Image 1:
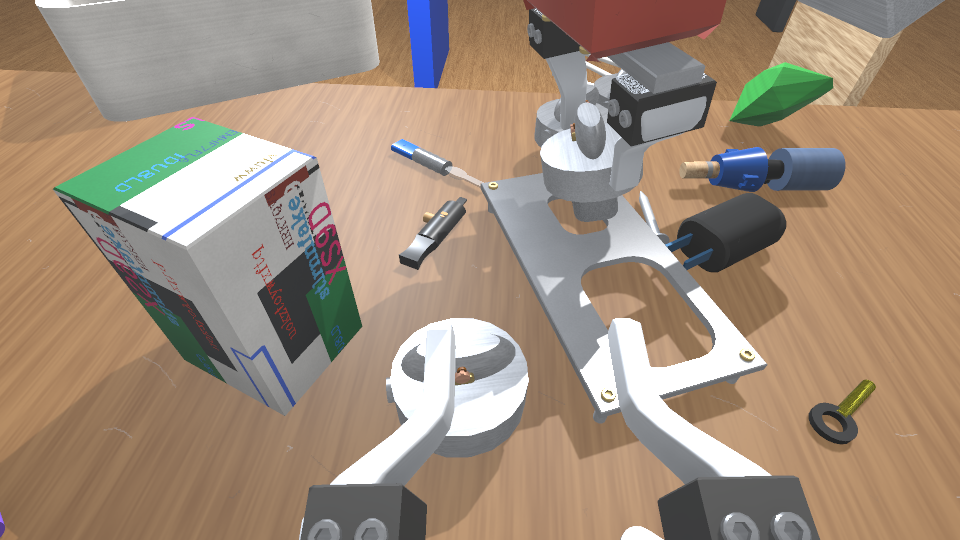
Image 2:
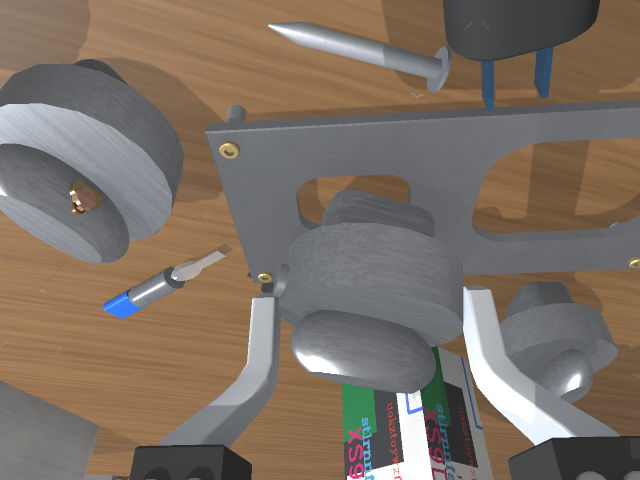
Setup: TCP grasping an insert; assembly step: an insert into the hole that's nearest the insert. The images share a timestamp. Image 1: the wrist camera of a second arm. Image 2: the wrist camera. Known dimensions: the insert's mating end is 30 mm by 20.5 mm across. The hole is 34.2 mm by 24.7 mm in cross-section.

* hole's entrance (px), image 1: (577, 211)
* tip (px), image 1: (593, 204)
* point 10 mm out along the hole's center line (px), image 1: (580, 196)
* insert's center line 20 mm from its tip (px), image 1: (591, 168)
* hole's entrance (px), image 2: (353, 205)
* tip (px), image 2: (377, 216)
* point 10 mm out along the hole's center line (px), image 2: (355, 230)
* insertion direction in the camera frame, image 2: [0.00, -0.78, 0.63]
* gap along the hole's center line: 9 mm
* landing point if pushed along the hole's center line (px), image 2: (375, 194)
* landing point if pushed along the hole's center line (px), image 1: (590, 217)

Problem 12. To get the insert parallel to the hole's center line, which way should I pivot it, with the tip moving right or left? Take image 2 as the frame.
left

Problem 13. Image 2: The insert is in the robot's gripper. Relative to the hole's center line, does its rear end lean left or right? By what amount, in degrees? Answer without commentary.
10° left

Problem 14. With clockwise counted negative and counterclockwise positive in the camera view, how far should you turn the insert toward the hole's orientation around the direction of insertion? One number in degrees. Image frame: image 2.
+20°

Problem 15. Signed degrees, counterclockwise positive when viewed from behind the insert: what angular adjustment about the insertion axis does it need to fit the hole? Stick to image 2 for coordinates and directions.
+20

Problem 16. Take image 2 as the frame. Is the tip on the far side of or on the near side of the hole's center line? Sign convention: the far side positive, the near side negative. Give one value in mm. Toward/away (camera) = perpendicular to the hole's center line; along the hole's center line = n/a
-4

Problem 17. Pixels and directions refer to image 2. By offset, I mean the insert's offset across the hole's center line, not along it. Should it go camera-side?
No.

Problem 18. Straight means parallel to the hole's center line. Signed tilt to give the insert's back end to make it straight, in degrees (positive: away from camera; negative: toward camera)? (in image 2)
-9°

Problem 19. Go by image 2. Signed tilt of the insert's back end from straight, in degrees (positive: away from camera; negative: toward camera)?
+9°

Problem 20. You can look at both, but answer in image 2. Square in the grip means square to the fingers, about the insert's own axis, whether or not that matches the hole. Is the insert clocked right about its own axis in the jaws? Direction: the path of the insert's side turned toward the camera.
yes
